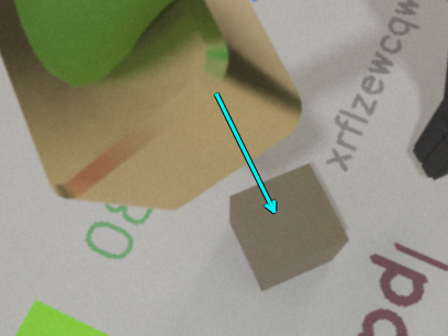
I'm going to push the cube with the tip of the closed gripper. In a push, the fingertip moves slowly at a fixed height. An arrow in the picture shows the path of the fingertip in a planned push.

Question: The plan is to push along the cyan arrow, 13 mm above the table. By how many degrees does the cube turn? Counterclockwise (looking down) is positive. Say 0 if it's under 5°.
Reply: 0
